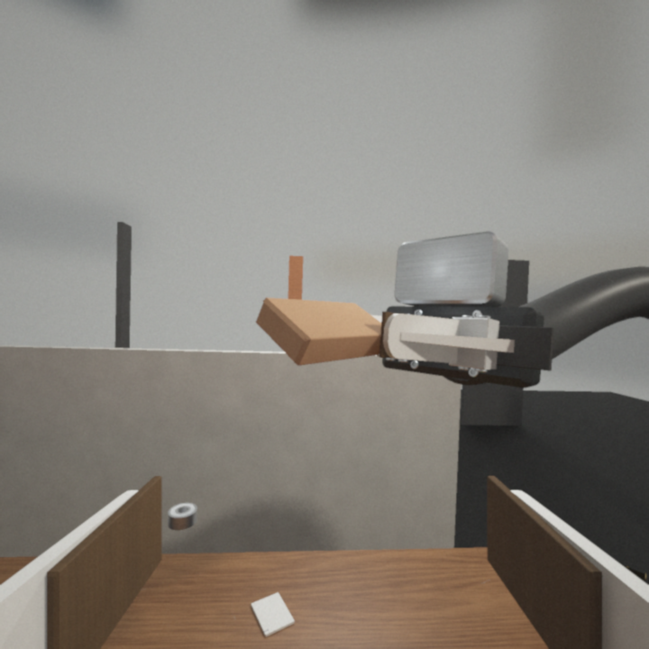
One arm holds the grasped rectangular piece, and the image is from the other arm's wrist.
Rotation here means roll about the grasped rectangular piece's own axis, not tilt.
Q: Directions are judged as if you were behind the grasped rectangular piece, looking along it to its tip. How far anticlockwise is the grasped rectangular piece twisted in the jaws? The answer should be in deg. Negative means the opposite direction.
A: 30
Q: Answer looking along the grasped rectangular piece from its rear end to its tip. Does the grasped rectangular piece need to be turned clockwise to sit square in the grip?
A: yes
